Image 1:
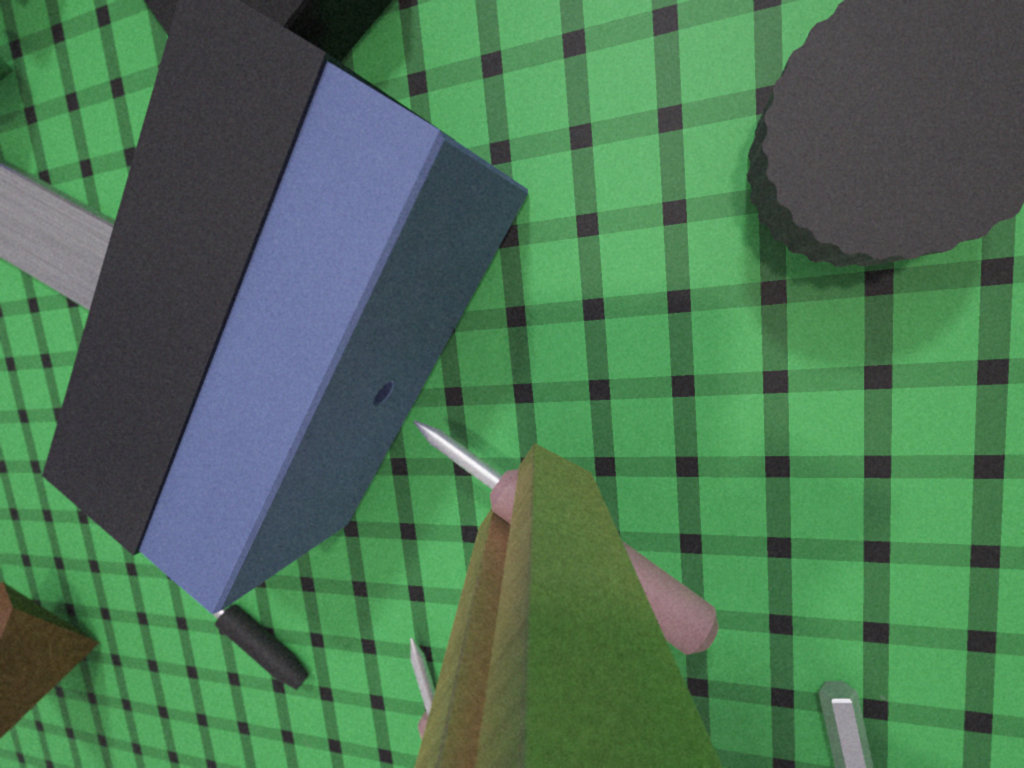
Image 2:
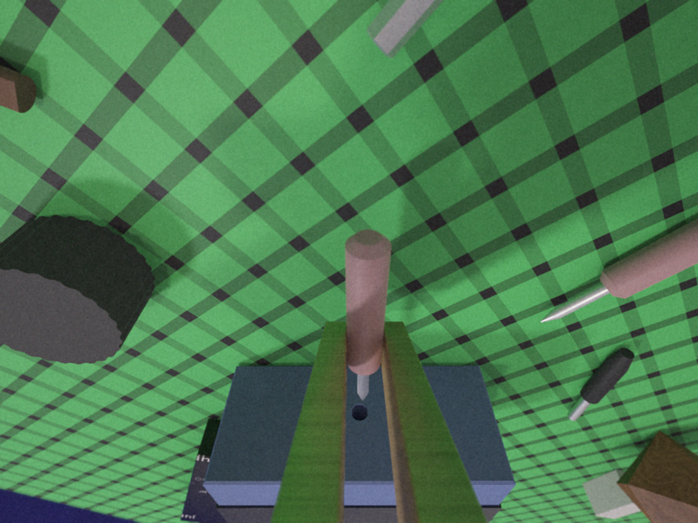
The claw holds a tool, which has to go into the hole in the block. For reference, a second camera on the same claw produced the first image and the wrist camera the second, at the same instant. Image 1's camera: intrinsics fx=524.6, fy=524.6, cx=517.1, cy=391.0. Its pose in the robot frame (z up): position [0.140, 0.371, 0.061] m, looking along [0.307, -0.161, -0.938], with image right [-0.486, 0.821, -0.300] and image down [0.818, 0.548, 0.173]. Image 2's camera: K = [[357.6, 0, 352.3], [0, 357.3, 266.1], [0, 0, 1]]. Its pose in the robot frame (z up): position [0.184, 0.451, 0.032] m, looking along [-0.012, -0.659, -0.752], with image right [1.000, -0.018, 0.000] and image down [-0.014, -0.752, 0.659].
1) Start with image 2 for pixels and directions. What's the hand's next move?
Shift the tool 0.0009 m left. Then guide it straight in.
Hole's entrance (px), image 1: (383, 394)
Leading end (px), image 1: (414, 421)
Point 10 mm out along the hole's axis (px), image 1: (424, 423)
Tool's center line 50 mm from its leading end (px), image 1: (633, 581)
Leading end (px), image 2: (362, 400)
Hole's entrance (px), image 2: (359, 412)
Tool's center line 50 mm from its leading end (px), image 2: (366, 290)
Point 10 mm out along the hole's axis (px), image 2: (359, 397)
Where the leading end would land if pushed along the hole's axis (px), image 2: (362, 412)
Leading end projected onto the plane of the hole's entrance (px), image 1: (382, 397)

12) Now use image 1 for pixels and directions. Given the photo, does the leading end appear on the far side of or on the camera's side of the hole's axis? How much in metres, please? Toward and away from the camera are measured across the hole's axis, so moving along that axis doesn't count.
Far side, 0.0005 m

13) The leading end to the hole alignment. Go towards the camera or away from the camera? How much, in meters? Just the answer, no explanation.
Towards, 0.0005 m
